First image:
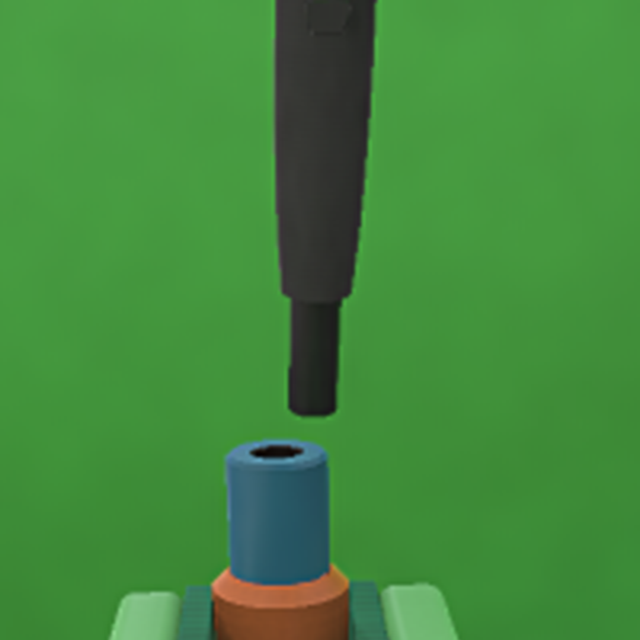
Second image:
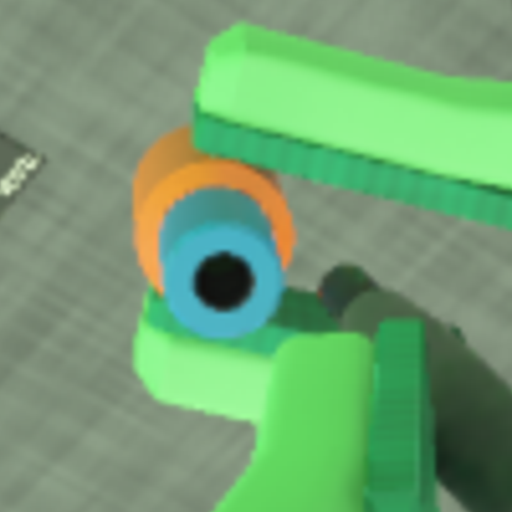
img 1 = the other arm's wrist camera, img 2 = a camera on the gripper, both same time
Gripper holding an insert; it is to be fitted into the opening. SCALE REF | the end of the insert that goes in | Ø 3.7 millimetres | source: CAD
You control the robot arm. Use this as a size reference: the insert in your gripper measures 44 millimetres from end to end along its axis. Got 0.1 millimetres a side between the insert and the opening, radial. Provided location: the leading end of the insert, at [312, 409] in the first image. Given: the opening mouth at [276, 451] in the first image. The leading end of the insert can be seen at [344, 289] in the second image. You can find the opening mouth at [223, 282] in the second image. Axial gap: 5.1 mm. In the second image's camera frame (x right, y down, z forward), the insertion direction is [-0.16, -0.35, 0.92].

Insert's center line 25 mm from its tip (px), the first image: [324, 47]
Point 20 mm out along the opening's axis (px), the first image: [268, 189]
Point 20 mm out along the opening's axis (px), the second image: [242, 376]
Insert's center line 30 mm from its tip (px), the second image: [476, 437]
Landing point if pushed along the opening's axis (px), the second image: [337, 268]
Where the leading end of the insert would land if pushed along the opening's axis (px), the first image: [313, 476]
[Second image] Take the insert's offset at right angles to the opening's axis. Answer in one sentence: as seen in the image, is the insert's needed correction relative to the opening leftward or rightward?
Its needed correction is leftward.
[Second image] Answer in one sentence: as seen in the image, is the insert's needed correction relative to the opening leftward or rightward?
Its needed correction is leftward.
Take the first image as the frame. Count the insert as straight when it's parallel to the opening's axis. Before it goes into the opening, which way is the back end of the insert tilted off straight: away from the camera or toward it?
The back end is tilted 8° toward the camera.
